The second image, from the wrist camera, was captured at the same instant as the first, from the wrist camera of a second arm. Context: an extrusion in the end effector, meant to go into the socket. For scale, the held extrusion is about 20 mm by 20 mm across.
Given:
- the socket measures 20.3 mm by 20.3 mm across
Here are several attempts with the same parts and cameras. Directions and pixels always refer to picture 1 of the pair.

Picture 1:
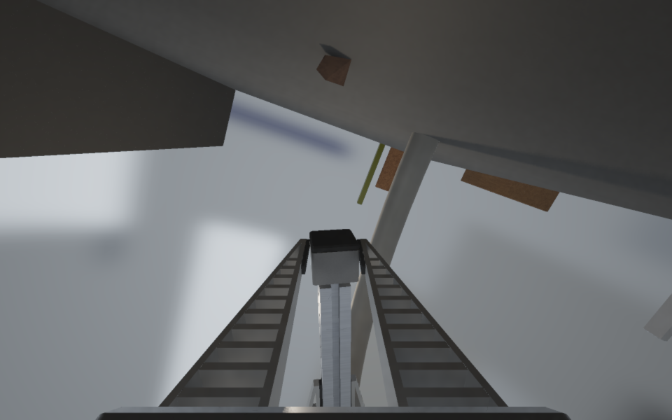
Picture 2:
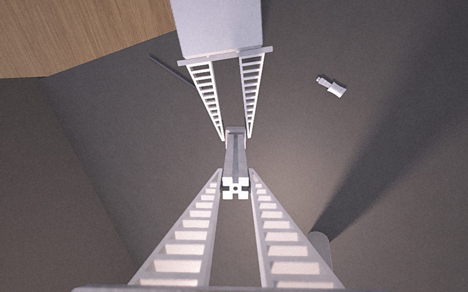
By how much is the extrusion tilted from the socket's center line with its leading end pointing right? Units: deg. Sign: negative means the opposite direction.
0

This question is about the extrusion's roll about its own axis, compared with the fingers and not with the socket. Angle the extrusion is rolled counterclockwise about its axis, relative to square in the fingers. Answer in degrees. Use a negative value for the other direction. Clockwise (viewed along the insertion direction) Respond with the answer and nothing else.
0

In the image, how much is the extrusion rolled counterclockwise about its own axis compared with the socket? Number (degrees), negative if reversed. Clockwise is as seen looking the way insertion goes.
0

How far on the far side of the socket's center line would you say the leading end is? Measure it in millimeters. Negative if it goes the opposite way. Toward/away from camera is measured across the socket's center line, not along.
0.0

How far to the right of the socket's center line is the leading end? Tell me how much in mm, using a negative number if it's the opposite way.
0.0
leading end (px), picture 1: [333, 279]
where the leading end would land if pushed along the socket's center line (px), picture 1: [333, 272]

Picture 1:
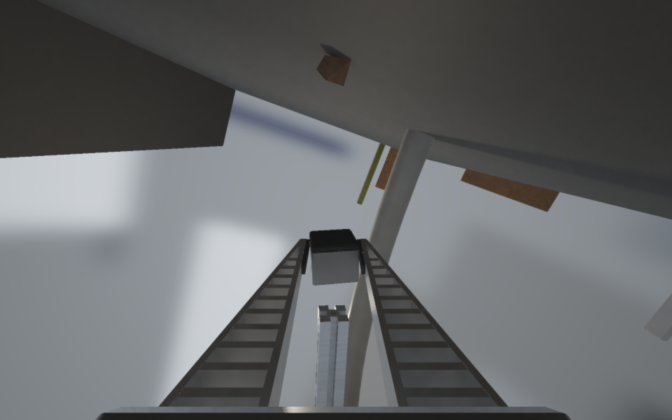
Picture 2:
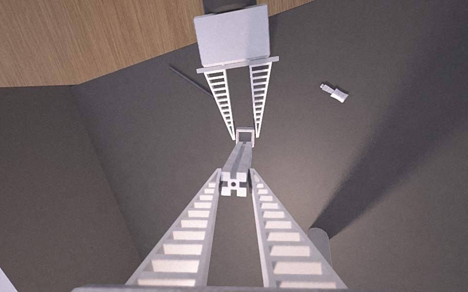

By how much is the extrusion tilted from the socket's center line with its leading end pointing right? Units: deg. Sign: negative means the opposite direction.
4

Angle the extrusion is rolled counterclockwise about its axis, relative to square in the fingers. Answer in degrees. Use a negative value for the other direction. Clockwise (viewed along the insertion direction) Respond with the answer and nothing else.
1

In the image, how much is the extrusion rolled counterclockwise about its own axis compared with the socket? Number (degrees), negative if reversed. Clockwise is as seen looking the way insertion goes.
2

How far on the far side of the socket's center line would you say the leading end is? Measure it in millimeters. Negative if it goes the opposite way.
5.0

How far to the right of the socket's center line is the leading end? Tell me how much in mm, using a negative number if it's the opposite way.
-0.6
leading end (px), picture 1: [333, 313]
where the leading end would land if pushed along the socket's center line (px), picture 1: [332, 268]

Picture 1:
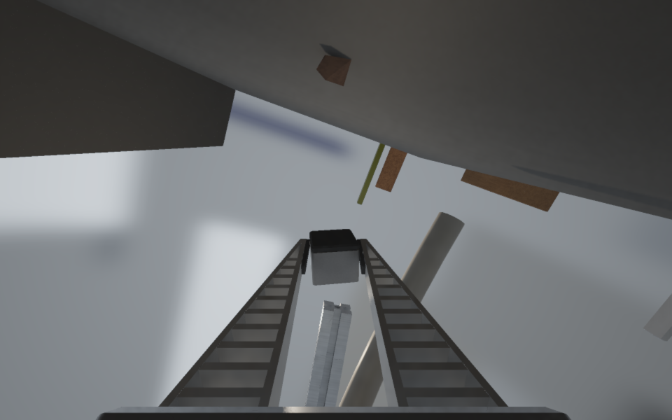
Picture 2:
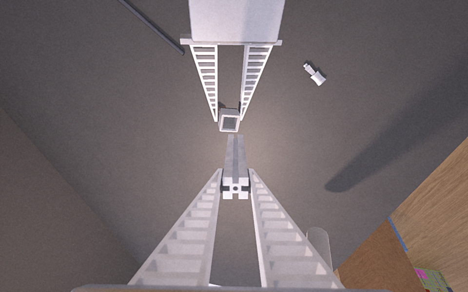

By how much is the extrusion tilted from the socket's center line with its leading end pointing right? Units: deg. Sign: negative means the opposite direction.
11

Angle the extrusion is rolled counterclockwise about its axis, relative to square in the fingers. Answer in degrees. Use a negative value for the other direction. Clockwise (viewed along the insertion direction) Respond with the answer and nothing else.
0

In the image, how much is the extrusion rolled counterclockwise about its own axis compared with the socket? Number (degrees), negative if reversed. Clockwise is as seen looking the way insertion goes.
8

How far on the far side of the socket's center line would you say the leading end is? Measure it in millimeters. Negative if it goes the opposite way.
8.5

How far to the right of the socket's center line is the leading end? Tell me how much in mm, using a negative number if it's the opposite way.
2.5
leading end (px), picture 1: [337, 307]
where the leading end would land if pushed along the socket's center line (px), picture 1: [336, 266]

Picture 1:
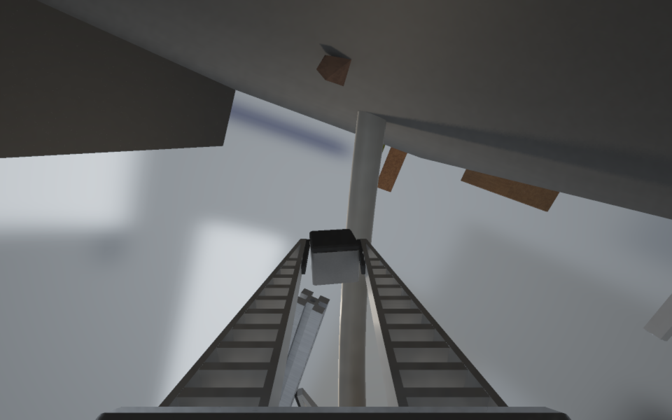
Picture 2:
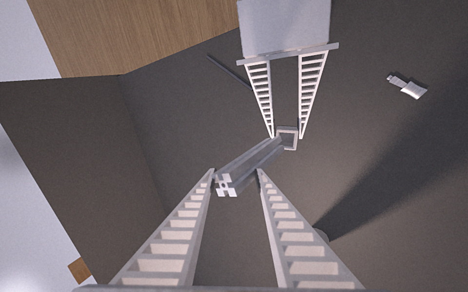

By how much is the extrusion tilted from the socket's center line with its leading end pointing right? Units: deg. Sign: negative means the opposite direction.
19

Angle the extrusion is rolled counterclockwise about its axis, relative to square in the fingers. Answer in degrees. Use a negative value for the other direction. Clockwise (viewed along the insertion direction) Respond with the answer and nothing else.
22

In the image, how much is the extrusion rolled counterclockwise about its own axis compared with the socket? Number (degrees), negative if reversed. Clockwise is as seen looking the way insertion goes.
22

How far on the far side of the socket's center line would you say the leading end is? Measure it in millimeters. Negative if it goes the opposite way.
-1.1

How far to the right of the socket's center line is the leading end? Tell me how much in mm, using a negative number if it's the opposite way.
-14.2
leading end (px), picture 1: [312, 300]
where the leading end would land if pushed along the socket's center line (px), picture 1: [311, 273]

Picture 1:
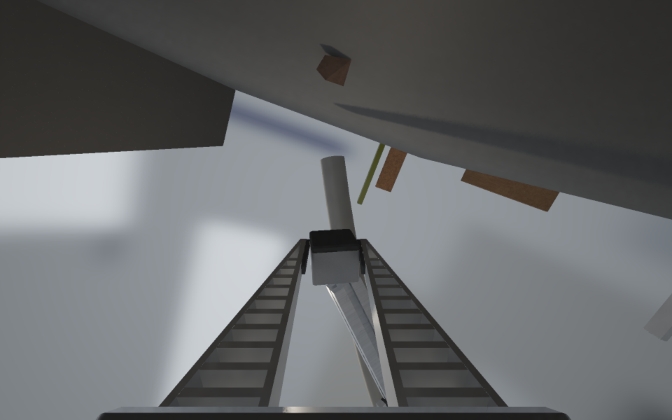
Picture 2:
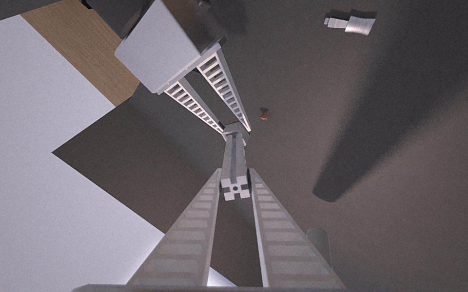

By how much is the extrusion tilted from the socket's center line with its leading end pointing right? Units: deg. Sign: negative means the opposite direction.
-25

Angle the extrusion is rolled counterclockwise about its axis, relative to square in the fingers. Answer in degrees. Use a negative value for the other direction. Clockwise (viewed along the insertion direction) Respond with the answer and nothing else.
11

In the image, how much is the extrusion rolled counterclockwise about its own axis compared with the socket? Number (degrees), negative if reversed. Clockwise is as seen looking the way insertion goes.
-12

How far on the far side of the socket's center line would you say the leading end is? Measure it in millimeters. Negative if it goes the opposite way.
0.0

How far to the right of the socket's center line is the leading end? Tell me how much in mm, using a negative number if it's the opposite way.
6.0
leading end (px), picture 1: [342, 281]
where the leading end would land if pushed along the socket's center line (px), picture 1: [342, 272]

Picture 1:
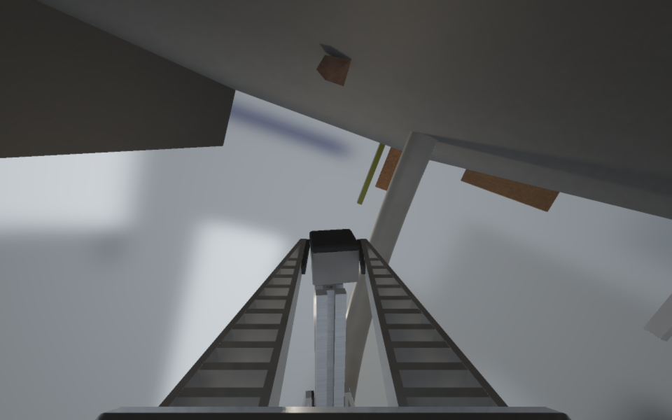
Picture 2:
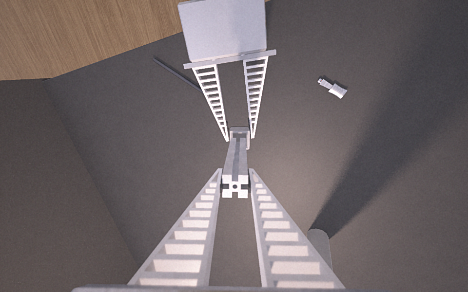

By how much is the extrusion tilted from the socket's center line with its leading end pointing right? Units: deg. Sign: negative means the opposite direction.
2

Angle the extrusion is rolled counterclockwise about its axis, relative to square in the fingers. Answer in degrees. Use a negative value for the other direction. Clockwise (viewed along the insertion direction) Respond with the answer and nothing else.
0

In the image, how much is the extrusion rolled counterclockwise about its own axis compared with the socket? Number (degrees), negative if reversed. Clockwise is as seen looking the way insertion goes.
0

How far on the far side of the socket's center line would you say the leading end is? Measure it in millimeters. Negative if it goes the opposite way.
1.9

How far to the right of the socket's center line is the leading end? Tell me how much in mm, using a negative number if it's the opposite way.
-2.6
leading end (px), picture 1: [329, 286]
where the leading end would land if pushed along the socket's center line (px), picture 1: [329, 270]
